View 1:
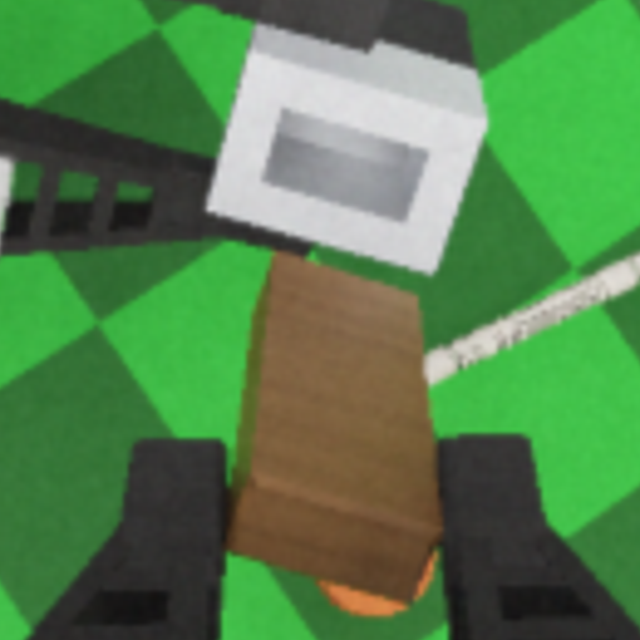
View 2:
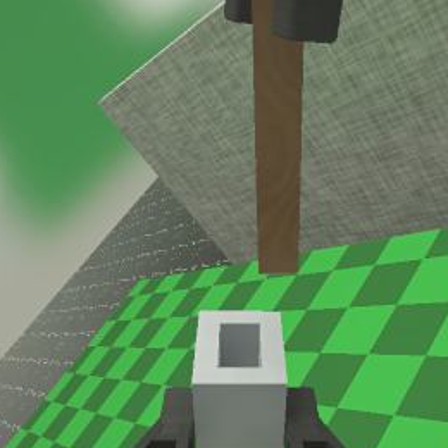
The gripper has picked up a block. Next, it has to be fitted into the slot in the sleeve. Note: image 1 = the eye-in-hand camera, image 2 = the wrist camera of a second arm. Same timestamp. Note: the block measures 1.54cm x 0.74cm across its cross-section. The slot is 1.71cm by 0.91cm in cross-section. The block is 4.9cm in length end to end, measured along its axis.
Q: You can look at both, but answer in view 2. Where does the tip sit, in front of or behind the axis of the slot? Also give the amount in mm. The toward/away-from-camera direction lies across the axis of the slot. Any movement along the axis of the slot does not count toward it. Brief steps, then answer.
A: View 2: tip at (278, 257), slot at (239, 344)
View 1: tip at (334, 302), slot at (344, 166)
Let g be the gap along the axis, d the offset away from view 2's camera, and s the offset to the right in view 2
s ≈ 7.4 mm
In view 2 it looks 17.0 mm out along the axis: 0.82 g + 0.57 d - 0.02 s = 17.0
In view 1 it looks -0.5 mm across the axis (right is positive): 0.96 d - 0.28 s = -0.5
Solving: g = 19.8 mm, d = 1.6 mm
Final answer: behind, 1.6 mm

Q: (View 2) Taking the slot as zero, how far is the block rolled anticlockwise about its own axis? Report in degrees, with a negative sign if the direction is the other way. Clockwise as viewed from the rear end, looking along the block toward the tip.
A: -2

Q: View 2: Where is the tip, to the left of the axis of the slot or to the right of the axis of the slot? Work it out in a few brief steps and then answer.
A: Tip at (278, 257), slot at (239, 344)
Gap along the axis ≈ 19.7 mm
Pushed straight in, it lands at (274, 340)
Its miss has a component of 34.3 px to the right
Scale that way ≈ 4.61 px/mm
Offset = 34.3 / 4.61 = 7.4 mm
Final answer: right

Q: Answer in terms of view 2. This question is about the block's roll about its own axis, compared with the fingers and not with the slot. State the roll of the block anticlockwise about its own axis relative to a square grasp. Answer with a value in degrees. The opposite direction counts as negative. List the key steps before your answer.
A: Across its tip, its midline runs from (262, 258) to (293, 257)
Square in the fingers, that would run from (263, 260) to (292, 255)
So it's rolled about 19° clockwise
Final answer: -19

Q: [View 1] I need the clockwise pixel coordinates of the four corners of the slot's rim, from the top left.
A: (281, 106), (430, 150), (405, 224), (259, 182)

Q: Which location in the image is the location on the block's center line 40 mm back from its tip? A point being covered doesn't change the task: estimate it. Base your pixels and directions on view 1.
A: (333, 487)

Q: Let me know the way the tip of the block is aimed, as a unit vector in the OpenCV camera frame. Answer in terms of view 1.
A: [0.00, -0.45, 0.89]

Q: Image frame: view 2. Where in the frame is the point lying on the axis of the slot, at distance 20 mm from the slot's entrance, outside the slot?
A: (239, 259)

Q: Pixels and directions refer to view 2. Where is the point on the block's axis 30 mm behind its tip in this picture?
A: (277, 90)

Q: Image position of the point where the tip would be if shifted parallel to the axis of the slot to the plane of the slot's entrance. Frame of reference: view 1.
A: (338, 230)

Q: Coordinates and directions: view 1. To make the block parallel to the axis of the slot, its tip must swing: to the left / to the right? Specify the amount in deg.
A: right, 1°
